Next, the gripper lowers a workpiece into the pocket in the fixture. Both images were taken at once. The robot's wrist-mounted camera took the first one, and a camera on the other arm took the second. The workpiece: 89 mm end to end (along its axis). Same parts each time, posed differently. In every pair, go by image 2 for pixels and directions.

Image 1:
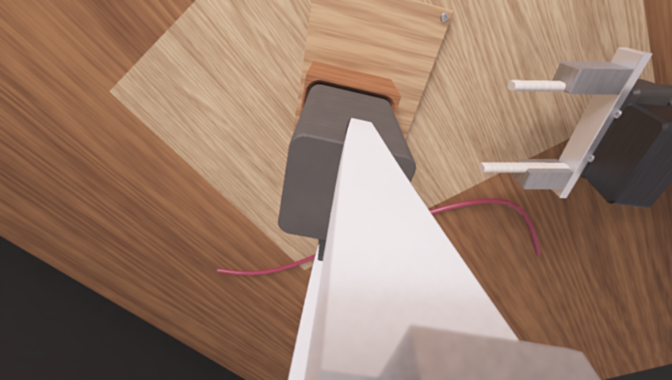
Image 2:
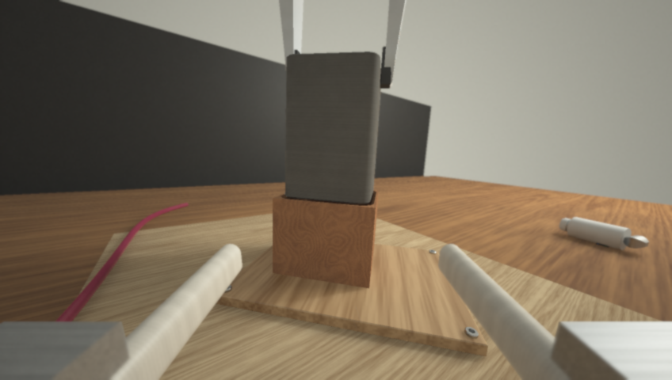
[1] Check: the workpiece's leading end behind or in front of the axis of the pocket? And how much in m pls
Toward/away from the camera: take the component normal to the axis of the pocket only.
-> 0.000 m
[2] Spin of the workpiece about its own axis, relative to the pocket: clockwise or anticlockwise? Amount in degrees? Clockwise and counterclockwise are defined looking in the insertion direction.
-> 0.0°
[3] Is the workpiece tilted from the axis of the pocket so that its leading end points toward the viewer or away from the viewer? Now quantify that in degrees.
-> 0.0°
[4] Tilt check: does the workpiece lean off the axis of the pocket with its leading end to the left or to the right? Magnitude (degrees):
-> 0.0°

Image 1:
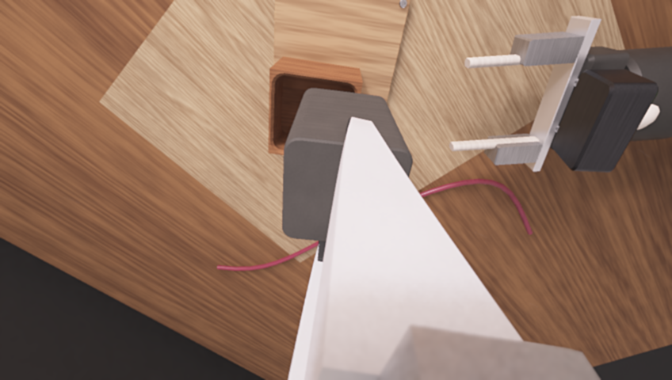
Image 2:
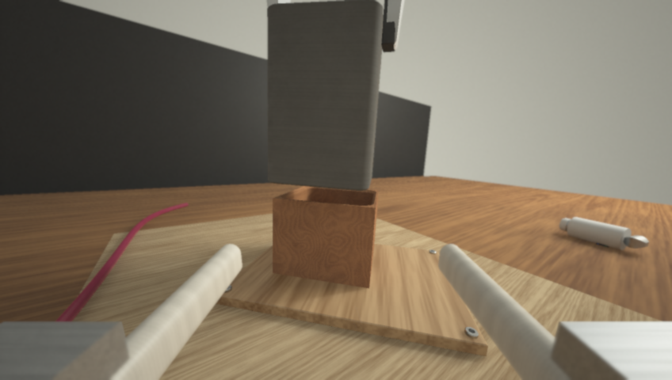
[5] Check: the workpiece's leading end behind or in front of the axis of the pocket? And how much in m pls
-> 0.022 m in front
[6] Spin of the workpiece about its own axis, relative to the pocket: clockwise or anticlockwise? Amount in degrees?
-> 1.4° anticlockwise
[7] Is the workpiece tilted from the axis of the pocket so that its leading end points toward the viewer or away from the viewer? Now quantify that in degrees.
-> 1.1° away
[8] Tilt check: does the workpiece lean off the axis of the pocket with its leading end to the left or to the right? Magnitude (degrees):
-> 0.3° left

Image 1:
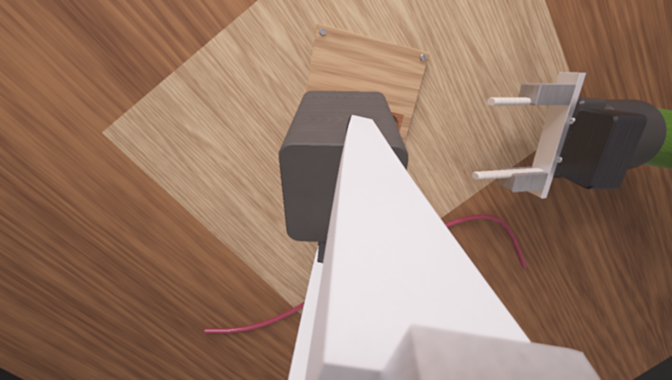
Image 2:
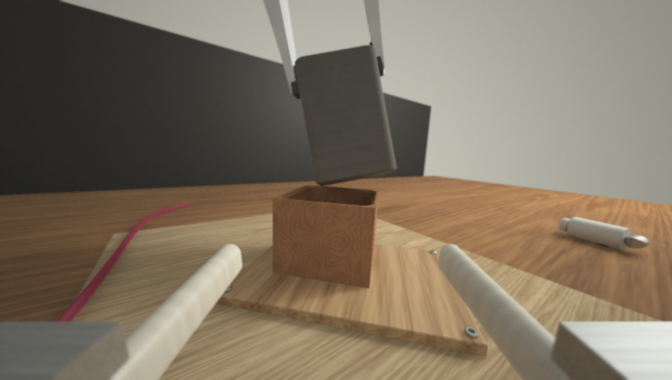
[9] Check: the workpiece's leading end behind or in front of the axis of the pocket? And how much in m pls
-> 0.012 m behind
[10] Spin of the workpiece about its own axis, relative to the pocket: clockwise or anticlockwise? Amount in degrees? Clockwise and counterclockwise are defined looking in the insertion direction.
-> 11.9° anticlockwise
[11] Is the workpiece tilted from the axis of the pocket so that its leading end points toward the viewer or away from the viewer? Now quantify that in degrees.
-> 9.9° toward
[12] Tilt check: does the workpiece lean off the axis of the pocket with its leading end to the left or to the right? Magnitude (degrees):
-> 13.2° right
